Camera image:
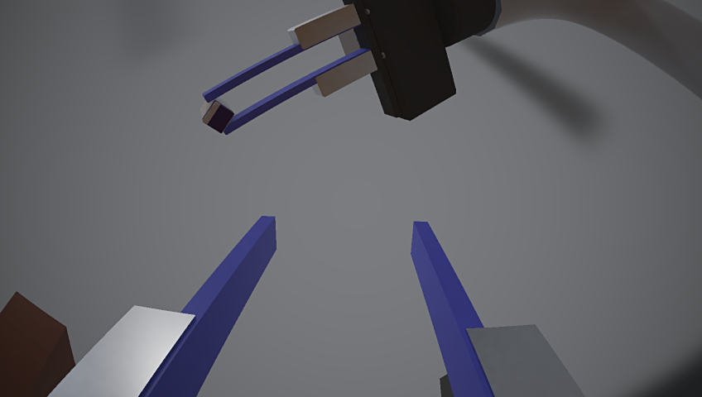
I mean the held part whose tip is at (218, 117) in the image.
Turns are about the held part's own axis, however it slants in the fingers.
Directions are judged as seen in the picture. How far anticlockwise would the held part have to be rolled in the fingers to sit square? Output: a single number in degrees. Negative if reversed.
-27
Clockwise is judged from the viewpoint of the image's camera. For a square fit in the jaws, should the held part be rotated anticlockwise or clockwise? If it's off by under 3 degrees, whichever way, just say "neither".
Clockwise
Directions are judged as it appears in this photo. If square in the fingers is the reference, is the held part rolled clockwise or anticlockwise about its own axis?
Anticlockwise
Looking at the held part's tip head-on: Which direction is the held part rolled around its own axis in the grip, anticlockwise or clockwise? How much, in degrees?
Anticlockwise, 27 degrees
